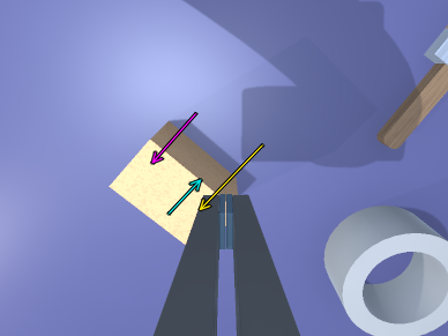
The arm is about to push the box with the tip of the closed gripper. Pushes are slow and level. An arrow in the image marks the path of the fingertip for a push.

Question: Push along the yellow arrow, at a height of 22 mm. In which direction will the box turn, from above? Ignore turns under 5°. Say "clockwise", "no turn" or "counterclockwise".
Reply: clockwise
